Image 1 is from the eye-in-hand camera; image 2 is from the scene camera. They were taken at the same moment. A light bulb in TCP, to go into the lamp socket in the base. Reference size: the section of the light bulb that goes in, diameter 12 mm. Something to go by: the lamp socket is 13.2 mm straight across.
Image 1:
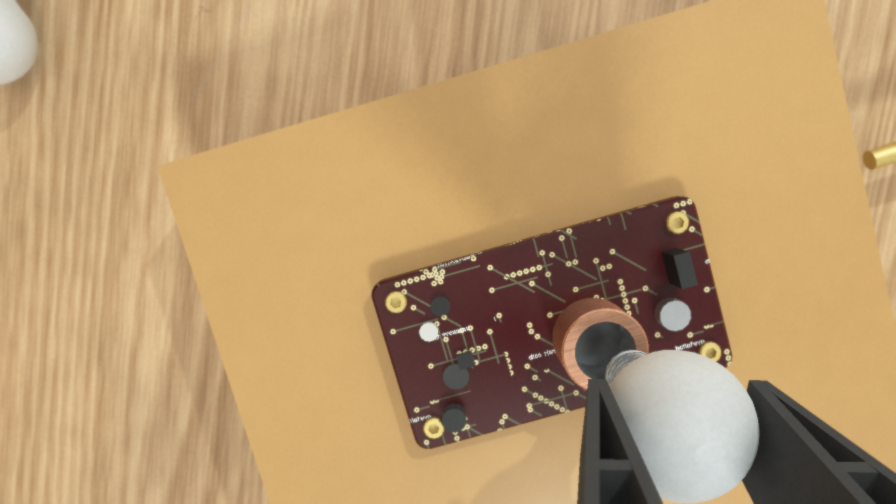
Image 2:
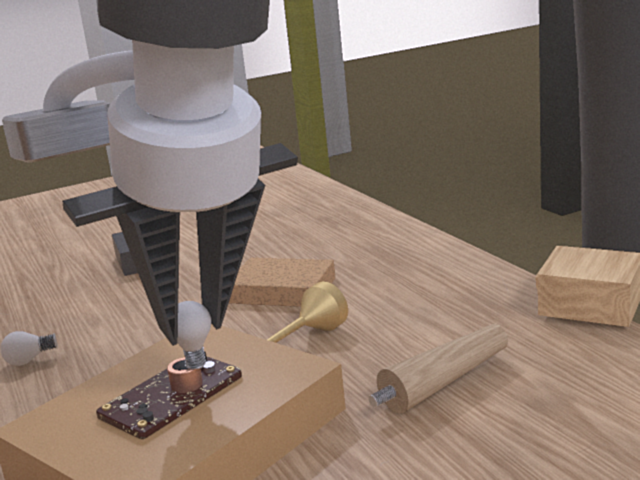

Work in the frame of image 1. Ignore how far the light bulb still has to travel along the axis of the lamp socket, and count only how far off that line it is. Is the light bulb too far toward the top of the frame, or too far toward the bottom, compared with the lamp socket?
Too far toward the bottom
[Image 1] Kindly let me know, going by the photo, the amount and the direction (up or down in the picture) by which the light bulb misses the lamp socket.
Down, 5.2 mm
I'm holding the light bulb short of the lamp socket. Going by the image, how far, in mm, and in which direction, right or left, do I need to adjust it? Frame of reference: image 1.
5.7 mm, left
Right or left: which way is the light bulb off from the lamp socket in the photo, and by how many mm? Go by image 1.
Right, 5.7 mm
